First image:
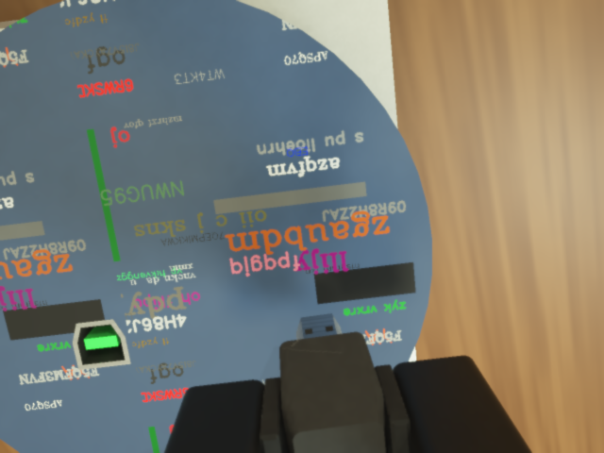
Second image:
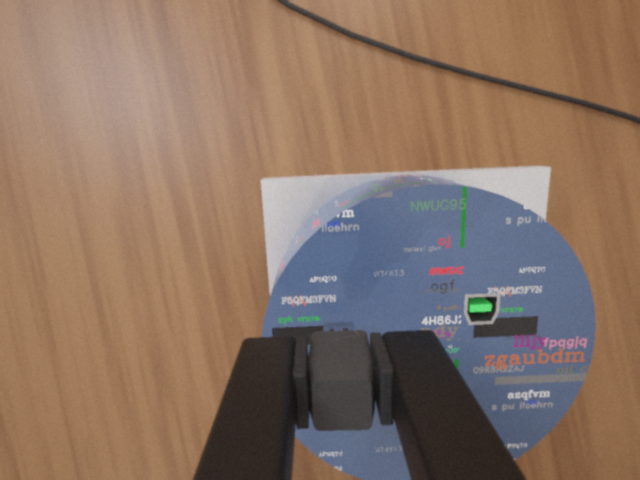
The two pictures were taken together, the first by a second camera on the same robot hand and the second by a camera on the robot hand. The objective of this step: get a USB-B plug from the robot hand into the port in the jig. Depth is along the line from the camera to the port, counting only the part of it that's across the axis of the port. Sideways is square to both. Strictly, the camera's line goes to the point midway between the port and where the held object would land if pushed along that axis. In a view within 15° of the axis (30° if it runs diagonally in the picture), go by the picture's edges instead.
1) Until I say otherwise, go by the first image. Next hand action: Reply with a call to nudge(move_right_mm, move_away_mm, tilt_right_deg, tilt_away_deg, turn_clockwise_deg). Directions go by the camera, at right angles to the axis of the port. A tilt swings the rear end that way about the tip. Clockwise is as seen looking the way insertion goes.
nudge(-37.9, 20.6, -4, -3, 0)
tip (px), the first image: (318, 332)
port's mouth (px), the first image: (99, 344)
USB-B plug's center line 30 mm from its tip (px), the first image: (338, 443)
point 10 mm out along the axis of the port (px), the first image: (81, 368)
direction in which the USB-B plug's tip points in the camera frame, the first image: [-0.06, -0.31, 0.95]
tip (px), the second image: (338, 334)
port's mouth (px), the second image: (481, 309)
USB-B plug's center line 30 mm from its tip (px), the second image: (341, 395)
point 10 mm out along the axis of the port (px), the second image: (496, 324)
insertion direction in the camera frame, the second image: [-0.01, -0.24, 0.97]
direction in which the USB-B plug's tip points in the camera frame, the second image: [0.03, -0.16, 0.99]
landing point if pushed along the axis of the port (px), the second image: (336, 319)
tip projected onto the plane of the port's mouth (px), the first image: (316, 313)

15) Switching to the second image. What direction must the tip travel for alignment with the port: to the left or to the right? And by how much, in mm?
right, 39.0 mm
